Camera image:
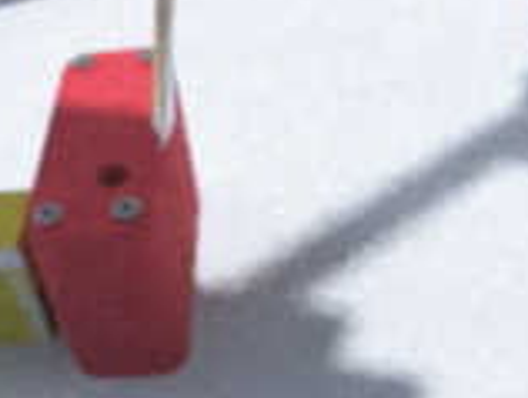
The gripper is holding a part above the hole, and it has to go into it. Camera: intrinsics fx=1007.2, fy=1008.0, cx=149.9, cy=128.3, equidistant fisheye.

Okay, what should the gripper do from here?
Swing the part's back end 12.9° left and 13.3° to the near side, pivoting on its tip. Shift the part 11.1 mm left and 2.9 mm to the far side. Then guide it straight in.
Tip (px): (161, 148)
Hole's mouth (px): (113, 174)
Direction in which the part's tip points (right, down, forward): [-0.02, 0.92, 0.40]
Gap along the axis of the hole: 6.1 mm
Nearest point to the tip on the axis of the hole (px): (107, 152)
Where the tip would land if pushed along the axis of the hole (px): (166, 171)
